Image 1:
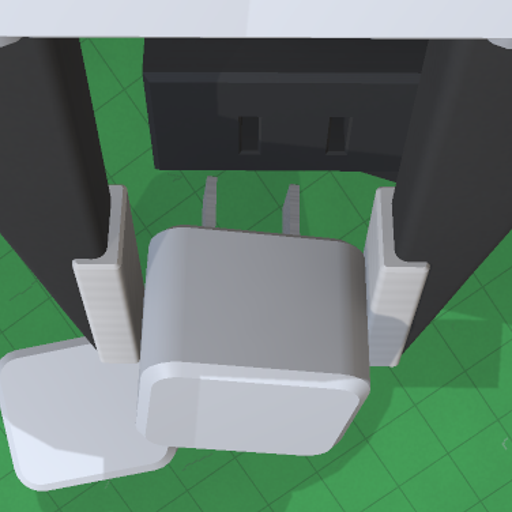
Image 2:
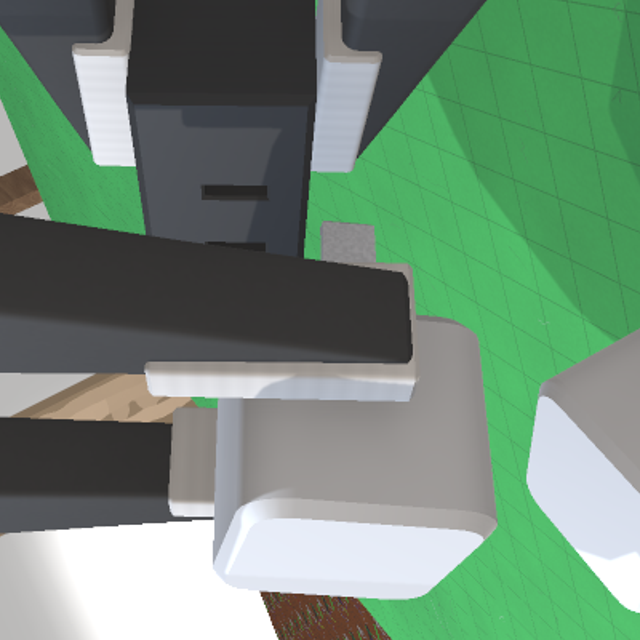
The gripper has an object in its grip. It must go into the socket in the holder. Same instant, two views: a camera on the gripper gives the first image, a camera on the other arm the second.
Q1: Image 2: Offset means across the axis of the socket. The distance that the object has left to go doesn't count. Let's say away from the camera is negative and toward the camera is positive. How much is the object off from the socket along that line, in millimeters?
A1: -7 mm

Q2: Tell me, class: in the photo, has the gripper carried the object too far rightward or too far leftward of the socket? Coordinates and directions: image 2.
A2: It has carried it too far rightward.

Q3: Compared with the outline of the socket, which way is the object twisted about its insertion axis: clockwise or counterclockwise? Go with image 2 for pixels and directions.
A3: It's twisted clockwise.

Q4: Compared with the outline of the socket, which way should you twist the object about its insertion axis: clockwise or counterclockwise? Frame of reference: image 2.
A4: Twist it counterclockwise.

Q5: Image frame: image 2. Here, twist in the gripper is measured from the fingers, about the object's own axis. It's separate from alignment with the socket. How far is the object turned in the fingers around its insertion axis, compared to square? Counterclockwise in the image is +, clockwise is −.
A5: -8.2°

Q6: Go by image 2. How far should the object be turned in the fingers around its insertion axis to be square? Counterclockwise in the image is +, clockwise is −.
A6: 8.2°

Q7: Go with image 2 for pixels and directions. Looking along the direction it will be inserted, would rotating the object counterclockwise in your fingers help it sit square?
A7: Yes
